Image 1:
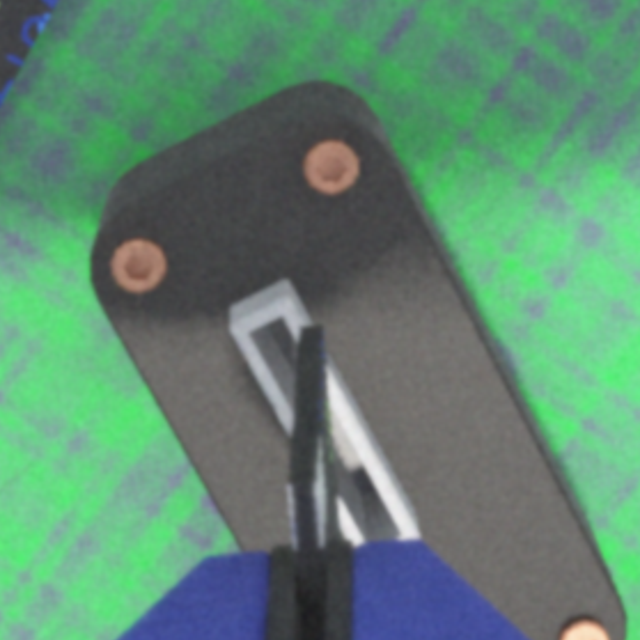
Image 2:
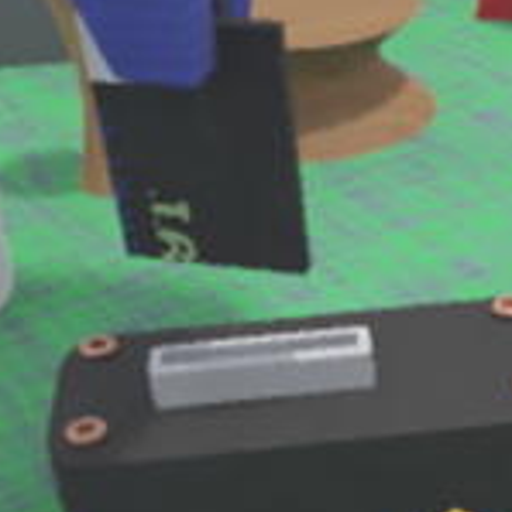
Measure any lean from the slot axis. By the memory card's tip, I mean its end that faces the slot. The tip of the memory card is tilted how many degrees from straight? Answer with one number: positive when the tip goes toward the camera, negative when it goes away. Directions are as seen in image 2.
-3.2°
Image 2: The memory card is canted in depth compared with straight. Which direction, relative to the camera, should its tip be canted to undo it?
Toward the camera
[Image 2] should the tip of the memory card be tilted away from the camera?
no
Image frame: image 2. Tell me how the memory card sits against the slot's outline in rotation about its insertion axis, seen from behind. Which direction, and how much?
Clockwise, 22.5 degrees
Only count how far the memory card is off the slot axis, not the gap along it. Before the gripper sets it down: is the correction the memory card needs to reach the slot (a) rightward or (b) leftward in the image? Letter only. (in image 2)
a
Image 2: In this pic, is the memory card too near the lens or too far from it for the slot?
Too far
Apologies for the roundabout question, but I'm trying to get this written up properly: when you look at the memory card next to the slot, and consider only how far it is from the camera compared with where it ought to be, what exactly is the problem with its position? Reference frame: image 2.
It's too far from the camera
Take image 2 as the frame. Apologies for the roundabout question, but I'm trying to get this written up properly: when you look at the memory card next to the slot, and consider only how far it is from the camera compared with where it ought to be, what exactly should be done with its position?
Move it closer to the camera
